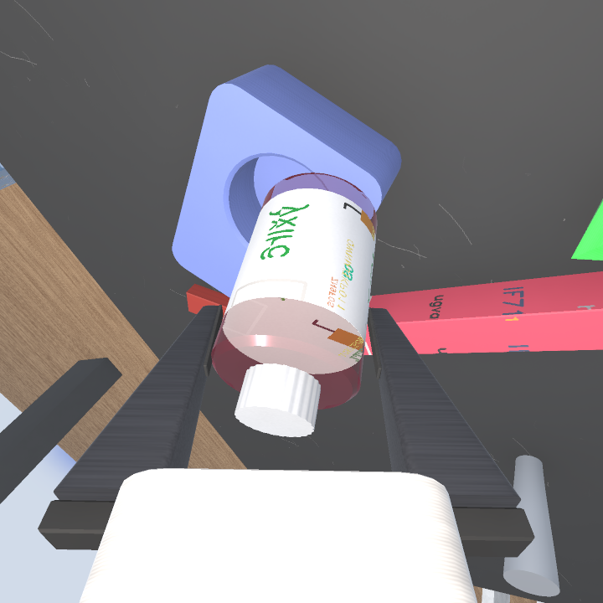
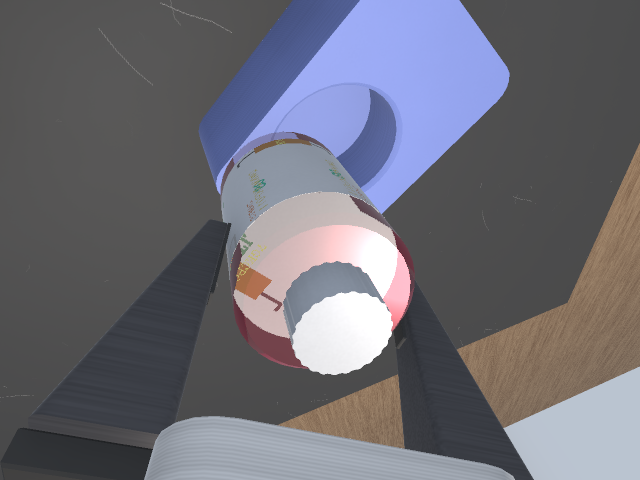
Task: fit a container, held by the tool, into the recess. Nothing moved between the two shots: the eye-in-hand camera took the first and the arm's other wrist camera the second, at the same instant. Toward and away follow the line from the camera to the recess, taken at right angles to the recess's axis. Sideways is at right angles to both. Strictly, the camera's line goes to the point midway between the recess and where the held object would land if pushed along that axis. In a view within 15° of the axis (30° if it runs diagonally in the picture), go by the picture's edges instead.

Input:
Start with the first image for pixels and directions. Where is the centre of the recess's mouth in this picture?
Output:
[278, 216]
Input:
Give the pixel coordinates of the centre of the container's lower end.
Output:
[319, 217]
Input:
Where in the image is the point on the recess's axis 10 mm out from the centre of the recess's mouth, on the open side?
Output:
[268, 227]
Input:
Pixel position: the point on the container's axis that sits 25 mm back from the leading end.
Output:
[308, 267]
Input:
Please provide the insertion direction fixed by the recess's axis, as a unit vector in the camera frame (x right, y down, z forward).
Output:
[0.38, -0.60, 0.70]
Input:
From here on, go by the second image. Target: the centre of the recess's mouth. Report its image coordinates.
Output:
[337, 151]
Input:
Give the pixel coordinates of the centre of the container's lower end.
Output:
[282, 191]
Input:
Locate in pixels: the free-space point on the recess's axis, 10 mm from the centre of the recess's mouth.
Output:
[346, 166]
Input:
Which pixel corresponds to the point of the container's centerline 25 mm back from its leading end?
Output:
[295, 221]
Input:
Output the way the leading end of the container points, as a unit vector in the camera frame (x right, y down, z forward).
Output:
[-0.23, -0.46, 0.86]
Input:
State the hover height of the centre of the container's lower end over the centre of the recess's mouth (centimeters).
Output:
1.27 cm
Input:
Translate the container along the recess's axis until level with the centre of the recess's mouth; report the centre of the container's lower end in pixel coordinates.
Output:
[272, 170]
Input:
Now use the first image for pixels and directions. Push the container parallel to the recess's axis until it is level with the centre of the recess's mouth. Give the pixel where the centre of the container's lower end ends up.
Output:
[330, 203]
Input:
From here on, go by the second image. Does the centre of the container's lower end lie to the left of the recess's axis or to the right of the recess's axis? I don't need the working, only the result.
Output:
left
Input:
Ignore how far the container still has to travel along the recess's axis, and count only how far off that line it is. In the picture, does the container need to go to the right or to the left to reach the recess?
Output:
It needs to go to the right.
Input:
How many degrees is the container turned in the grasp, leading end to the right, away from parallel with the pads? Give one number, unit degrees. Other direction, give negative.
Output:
-9.4
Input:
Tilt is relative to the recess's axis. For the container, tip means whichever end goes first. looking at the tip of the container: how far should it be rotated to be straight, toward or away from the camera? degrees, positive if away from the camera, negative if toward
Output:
-18.0°
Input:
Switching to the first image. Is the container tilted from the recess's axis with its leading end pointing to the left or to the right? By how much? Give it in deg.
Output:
left, 17.4°
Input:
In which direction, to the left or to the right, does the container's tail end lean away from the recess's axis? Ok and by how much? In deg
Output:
right, 17.4°
